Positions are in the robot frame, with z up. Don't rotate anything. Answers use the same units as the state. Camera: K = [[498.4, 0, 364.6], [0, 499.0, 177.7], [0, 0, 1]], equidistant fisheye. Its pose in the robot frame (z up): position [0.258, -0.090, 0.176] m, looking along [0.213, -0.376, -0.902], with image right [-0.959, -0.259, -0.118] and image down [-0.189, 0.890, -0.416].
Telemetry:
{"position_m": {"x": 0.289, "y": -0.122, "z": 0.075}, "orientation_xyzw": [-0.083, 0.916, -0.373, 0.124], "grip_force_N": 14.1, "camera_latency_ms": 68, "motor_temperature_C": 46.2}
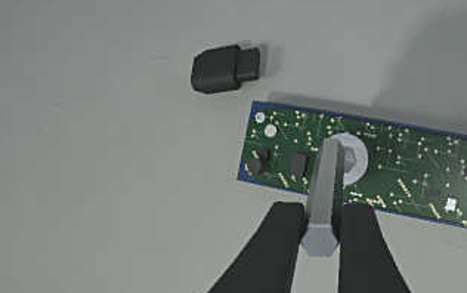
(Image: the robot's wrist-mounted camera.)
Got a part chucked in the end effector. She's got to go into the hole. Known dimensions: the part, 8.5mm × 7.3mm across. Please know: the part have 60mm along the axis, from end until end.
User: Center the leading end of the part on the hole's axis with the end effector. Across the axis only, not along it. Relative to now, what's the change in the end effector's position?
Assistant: {"x": 0.003, "y": 0.001, "z": -0.001}
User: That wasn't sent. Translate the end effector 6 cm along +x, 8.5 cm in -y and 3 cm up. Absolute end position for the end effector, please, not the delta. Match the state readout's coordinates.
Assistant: {"x": 0.349, "y": -0.207, "z": 0.105}
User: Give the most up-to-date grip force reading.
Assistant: 14.1 N
